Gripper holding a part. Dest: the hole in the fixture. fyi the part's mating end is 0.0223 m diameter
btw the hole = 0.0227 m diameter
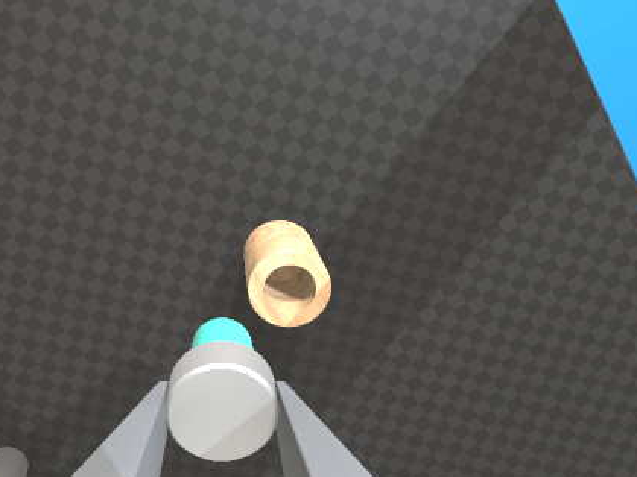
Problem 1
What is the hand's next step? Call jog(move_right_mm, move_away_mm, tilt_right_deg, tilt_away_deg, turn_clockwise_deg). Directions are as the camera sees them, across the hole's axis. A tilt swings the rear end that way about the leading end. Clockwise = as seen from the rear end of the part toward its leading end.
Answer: jog(28.5, 5.1, 0, 0, 0)
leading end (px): (222,344)
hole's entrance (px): (289,289)
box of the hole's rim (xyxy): [263, 265, 315, 313]
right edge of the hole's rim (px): (315,285)
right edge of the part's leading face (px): (251,340)
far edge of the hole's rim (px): (292,313)
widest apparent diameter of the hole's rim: 53 px
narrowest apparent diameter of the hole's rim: 48 px
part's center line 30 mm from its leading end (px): (221,406)
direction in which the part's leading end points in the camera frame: [0.00, -0.21, 0.98]
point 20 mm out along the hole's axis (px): (296,313)
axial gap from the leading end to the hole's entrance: 42.2 mm
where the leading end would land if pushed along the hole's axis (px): (222,288)
